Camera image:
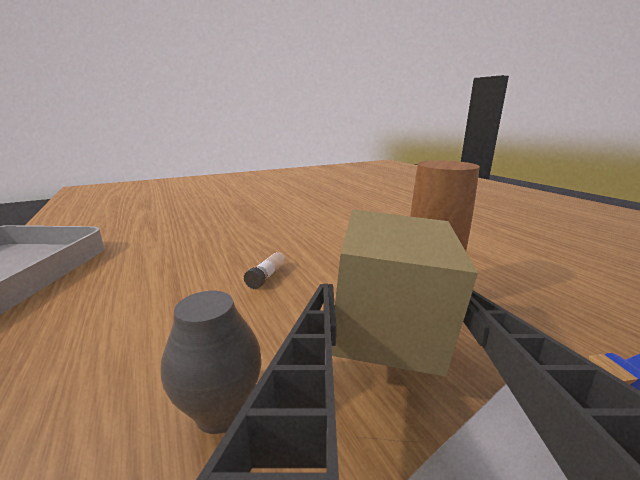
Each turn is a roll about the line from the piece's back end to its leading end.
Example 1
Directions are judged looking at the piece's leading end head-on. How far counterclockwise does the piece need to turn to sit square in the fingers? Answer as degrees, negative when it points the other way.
-4

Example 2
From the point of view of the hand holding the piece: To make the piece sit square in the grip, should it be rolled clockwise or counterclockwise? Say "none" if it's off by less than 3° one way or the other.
Counterclockwise
